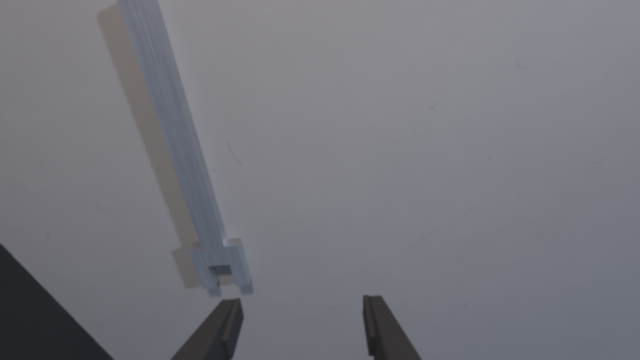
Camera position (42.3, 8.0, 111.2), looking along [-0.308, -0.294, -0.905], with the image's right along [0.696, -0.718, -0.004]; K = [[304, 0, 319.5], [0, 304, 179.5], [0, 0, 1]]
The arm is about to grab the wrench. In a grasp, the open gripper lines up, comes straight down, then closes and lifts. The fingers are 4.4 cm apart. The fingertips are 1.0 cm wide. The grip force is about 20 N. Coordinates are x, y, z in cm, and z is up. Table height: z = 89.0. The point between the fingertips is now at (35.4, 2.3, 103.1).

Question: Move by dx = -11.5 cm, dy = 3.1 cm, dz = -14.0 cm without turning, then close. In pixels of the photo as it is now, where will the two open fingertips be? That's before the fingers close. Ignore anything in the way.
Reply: (170, 228) and (220, 227)

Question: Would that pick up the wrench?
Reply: No
